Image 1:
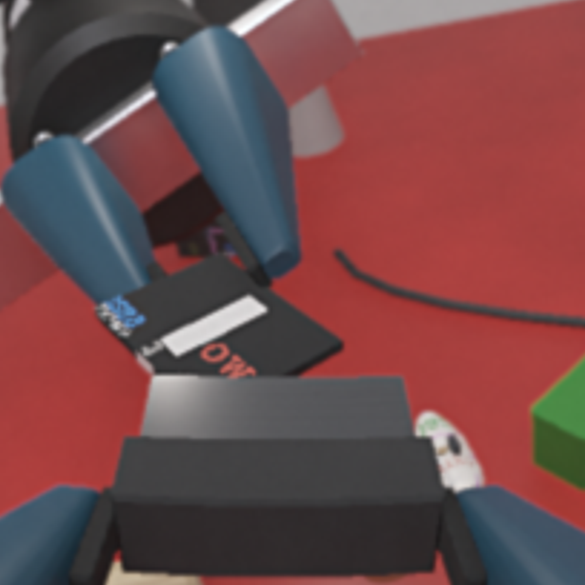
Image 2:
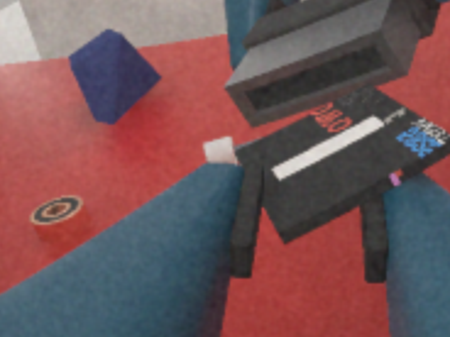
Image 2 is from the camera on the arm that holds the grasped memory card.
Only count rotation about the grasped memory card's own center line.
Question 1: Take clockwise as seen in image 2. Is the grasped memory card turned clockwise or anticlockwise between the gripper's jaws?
Anticlockwise
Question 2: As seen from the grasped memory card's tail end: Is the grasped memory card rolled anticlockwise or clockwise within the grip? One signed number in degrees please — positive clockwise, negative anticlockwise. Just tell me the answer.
-26
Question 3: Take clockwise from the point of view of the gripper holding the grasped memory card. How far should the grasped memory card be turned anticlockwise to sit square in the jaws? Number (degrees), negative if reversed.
-26
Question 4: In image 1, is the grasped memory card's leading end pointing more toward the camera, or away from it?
Toward
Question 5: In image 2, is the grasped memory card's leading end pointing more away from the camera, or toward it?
Away
